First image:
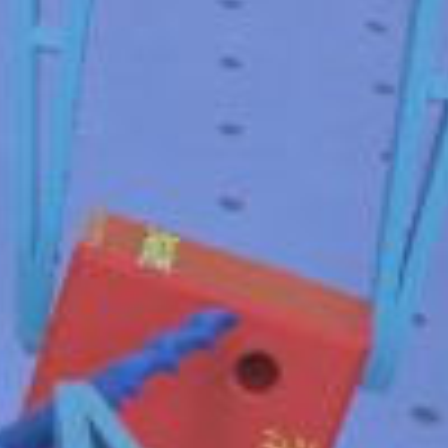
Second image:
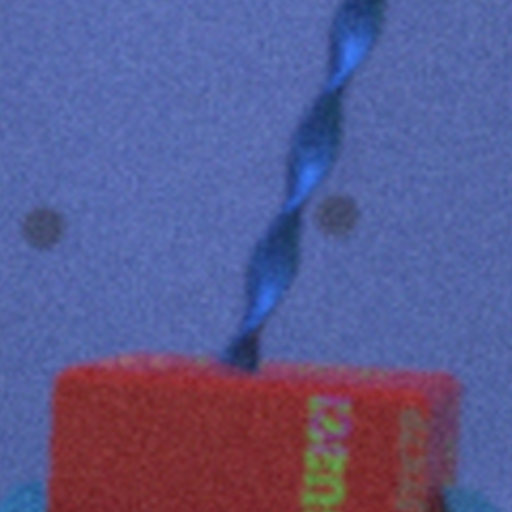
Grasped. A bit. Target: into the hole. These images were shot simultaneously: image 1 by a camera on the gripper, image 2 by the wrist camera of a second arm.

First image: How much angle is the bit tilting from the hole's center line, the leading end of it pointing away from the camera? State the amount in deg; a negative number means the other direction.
1
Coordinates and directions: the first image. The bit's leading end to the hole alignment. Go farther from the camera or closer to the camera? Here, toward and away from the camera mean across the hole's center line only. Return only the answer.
farther
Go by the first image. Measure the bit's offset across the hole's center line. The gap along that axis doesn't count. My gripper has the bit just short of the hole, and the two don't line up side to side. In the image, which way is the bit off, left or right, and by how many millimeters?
Left, 4 mm
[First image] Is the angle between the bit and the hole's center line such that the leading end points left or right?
right
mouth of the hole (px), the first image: (256, 375)
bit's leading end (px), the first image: (221, 321)
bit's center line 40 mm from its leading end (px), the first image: (60, 421)
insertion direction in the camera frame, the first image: [0.16, -0.26, 0.95]
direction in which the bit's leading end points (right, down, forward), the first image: [0.42, -0.19, 0.89]
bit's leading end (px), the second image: (237, 368)
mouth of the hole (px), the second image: (187, 369)
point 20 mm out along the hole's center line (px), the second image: (201, 111)
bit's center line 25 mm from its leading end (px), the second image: (346, 53)
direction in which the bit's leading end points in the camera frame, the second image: [-0.32, 0.94, 0.12]
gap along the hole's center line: 1 mm
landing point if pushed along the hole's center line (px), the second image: (237, 376)
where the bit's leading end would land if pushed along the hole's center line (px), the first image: (222, 319)
